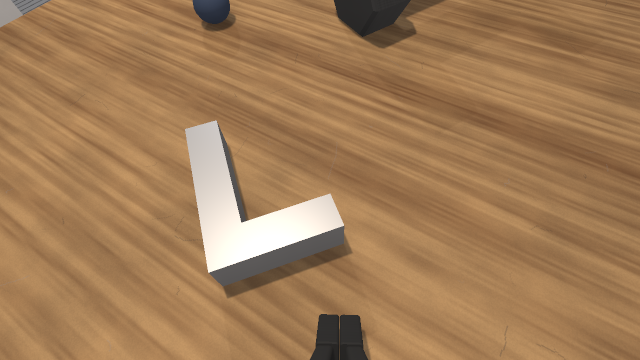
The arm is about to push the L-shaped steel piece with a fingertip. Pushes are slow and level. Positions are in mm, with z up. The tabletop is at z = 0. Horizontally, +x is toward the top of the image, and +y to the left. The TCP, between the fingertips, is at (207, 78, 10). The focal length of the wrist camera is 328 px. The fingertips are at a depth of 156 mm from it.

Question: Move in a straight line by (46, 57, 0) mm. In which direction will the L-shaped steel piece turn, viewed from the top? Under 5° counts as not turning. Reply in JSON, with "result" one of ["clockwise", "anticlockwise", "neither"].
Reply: {"result": "clockwise"}

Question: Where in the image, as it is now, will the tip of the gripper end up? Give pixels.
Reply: (234, 239)
